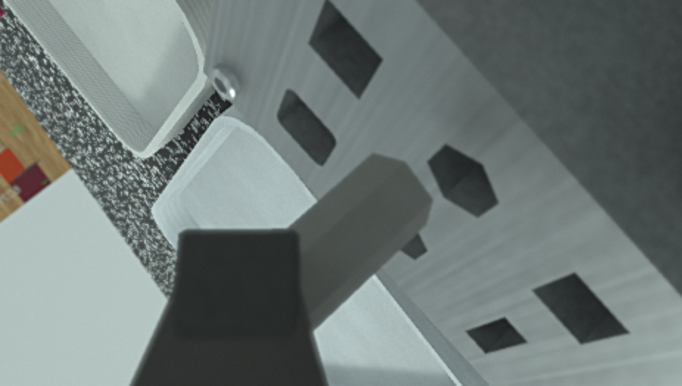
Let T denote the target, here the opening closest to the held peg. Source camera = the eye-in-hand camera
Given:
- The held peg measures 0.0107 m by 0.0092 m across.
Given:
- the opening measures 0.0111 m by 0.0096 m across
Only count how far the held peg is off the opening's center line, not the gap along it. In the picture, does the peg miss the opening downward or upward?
It misses upward in the picture.
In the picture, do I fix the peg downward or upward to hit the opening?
Fix it downward in the picture.
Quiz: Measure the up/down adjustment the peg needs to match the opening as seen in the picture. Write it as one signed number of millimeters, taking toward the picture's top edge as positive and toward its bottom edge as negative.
-4.4 mm
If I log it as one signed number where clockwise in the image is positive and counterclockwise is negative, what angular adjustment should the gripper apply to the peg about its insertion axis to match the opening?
19°
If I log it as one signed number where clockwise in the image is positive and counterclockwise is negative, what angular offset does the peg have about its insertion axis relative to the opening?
-19°
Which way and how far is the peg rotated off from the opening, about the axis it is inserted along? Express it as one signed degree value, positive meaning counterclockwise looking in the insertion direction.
+19°
